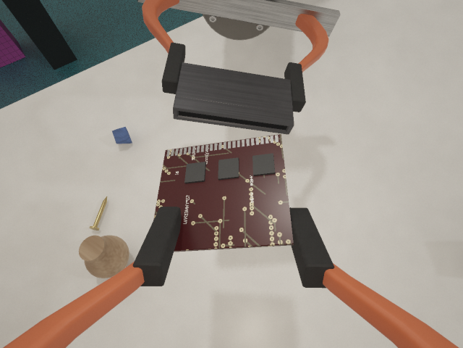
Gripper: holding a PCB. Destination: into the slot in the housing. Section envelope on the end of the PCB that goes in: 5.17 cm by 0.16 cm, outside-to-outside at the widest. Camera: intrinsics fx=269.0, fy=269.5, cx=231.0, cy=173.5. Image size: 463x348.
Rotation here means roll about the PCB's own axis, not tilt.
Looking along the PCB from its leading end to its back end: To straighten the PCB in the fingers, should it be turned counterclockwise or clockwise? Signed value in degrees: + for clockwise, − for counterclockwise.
-13
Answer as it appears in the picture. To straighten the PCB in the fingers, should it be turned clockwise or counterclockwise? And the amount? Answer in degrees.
13 degrees clockwise
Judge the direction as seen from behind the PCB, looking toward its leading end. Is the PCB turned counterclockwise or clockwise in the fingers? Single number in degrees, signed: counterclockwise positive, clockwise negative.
13
